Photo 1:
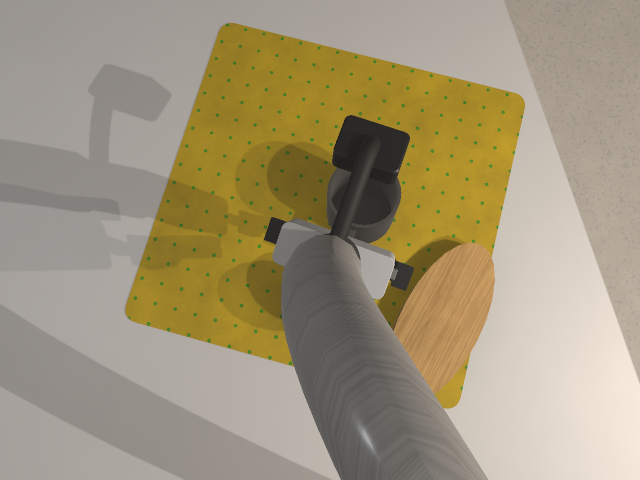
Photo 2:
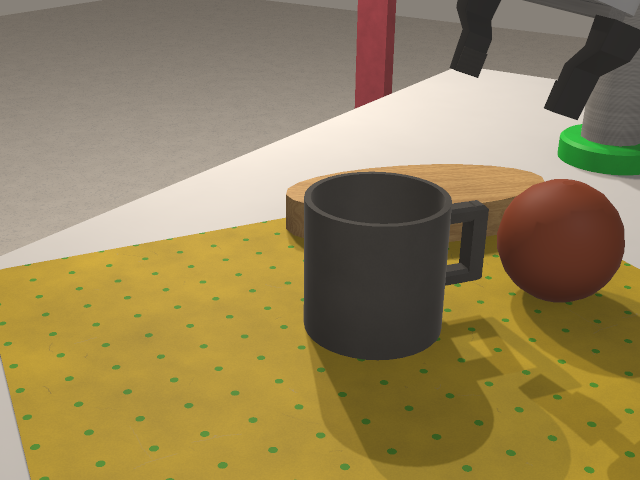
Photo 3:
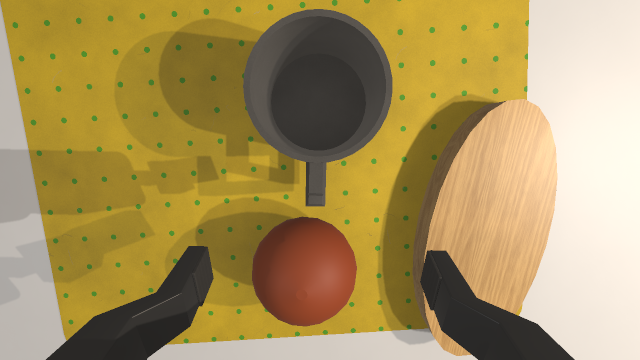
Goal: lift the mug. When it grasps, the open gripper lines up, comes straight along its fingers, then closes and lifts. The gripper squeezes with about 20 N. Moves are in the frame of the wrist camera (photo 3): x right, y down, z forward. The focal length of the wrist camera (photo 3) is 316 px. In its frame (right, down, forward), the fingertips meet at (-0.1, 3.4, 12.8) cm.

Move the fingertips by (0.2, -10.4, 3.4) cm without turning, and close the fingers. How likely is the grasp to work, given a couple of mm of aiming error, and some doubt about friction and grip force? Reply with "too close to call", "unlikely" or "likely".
too close to call
